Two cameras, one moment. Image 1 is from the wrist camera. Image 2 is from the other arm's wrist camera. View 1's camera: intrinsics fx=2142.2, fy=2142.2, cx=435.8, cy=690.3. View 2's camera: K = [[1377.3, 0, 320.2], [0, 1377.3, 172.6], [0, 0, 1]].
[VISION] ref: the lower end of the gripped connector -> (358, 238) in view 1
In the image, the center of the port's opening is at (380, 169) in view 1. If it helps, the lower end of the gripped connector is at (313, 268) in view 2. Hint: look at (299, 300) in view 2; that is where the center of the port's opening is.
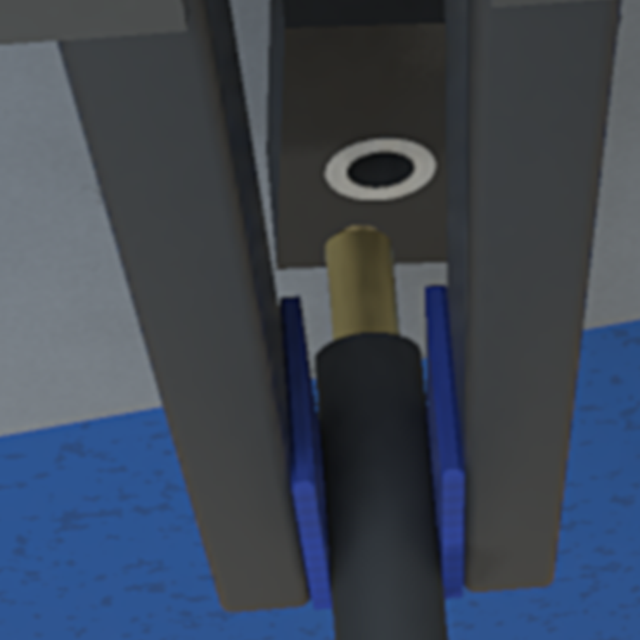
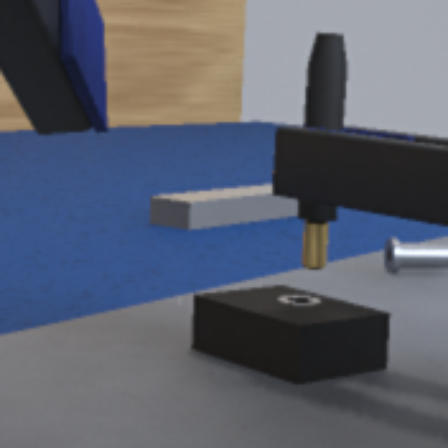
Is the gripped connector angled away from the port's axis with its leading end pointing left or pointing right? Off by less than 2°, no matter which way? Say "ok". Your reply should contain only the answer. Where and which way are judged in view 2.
ok
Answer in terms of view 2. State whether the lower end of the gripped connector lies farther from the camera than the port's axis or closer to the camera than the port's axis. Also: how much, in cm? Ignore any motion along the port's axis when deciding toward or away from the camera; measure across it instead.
0.1 cm farther
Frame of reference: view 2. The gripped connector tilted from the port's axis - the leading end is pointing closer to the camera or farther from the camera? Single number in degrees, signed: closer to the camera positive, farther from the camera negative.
0
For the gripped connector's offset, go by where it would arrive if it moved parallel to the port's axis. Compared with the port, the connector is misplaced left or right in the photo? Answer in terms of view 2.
Right
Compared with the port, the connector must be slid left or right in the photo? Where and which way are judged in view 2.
Left
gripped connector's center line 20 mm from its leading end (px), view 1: (376, 459)
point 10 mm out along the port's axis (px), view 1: (391, 275)
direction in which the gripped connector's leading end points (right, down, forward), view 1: [-0.08, -0.94, 0.32]
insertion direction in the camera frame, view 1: [-0.10, -0.95, 0.31]
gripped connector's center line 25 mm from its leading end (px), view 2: (321, 155)
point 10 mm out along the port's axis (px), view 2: (301, 255)
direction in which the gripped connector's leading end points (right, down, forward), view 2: [-0.07, 0.99, 0.10]
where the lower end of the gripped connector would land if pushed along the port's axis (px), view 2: (311, 300)
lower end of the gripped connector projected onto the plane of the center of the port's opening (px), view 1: (350, 163)
